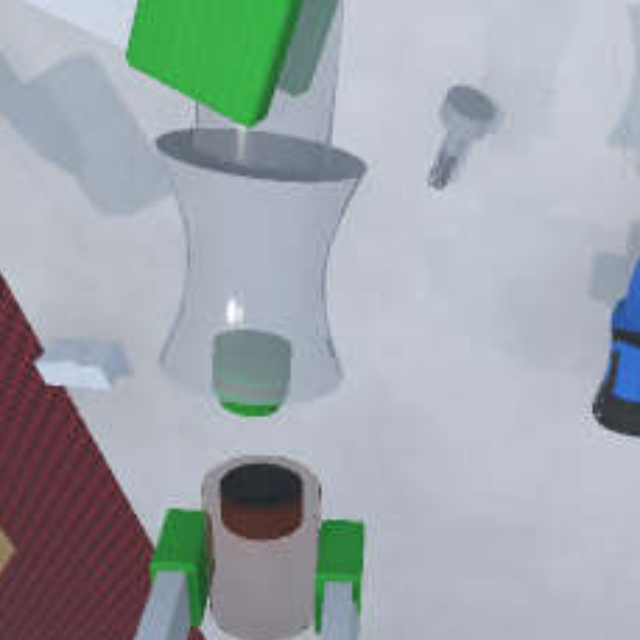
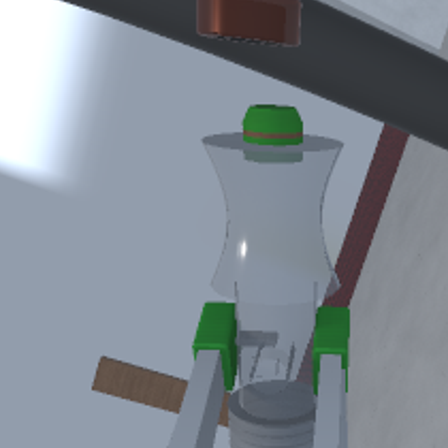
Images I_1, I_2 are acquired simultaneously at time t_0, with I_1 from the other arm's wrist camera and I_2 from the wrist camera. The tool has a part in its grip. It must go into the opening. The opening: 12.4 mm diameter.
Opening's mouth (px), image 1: (261, 484)
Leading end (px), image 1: (249, 403)
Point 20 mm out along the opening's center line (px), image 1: (258, 353)
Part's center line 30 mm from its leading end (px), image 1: (261, 175)
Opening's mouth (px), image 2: (248, 40)
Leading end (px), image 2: (272, 107)
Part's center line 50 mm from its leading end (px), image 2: (277, 363)
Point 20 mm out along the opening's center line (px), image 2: (245, 161)
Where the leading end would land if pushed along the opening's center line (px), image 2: (275, 43)
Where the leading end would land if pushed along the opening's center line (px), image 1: (251, 465)

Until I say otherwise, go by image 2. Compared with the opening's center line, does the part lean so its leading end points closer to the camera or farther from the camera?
Closer

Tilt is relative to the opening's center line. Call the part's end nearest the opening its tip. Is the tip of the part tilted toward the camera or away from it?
toward

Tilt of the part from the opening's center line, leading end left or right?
Left

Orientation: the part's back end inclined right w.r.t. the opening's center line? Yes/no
Yes

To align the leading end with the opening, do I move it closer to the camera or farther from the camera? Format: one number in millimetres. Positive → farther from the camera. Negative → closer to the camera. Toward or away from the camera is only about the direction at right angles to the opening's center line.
3.4

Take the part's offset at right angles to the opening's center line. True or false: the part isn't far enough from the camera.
True

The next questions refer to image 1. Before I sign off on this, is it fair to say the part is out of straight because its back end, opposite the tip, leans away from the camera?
Yes

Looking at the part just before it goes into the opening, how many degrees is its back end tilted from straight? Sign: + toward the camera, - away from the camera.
-2°
